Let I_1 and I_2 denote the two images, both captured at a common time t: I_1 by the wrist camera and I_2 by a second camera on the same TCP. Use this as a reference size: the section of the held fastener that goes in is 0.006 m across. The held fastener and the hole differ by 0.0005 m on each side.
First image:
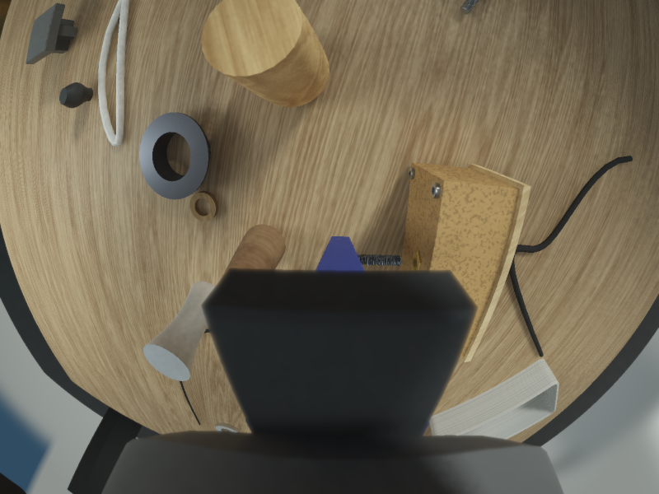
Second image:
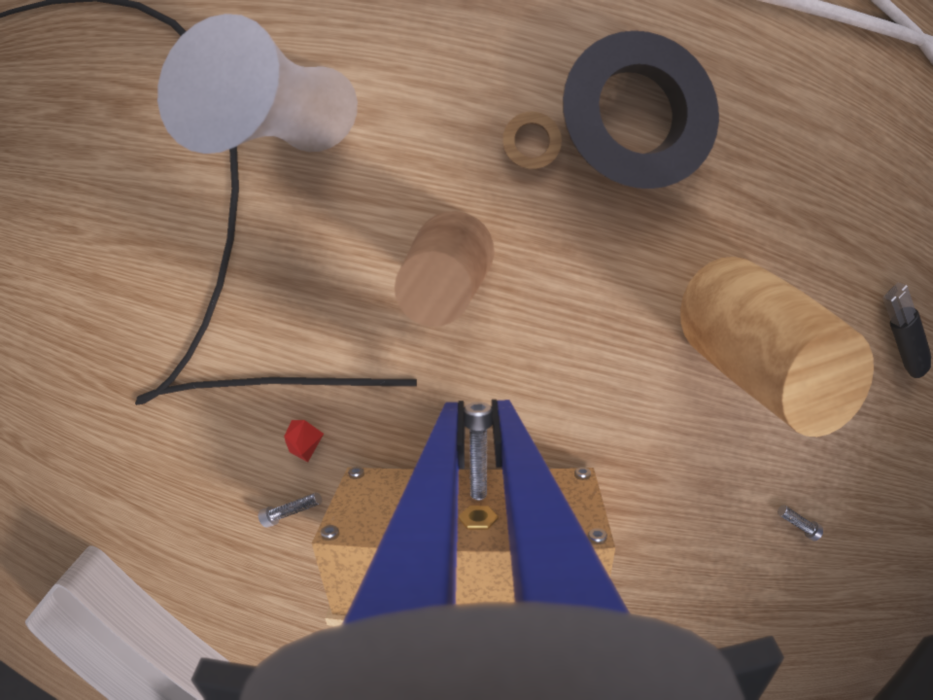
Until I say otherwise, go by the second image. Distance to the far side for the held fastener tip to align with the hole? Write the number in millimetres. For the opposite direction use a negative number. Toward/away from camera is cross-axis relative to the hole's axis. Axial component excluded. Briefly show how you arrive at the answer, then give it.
The second image: tip at (478, 495), hole at (478, 515)
The first image: tip at (400, 260), hole at (414, 263)
Let g be the gap along the axis, d the offset away from the second image's camera, and s the offset to the right in the second image
s ≈ 0.4 mm
In the second image it looks 7.2 mm out along the axis: 0.78 g + 0.63 d = 7.2
In the first image it looks 7.7 mm out along the axis: 0.96 g + 0.26 d - 0.13 s = 7.7
Solving: g = 7.5 mm, d = 2.2 mm
Answer: -2.2
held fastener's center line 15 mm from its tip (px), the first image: (371, 259)
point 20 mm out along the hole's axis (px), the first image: (377, 262)
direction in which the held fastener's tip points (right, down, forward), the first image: [1.00, 0.03, -0.03]
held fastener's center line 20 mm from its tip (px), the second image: (478, 447)
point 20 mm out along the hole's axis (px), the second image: (476, 469)
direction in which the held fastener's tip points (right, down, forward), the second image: [0.02, 0.94, 0.34]
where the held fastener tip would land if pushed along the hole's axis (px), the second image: (479, 511)
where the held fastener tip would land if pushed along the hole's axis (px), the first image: (414, 260)
